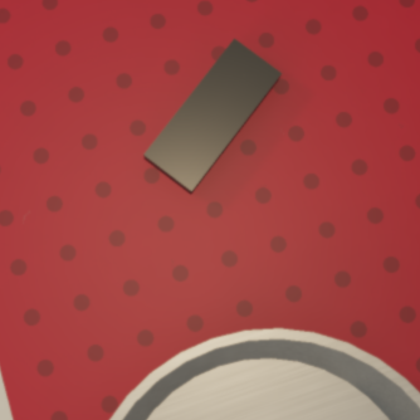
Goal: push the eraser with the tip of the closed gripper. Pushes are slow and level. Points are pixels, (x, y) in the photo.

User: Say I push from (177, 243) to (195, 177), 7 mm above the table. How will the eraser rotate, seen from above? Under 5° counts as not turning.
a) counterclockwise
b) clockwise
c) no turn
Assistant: c
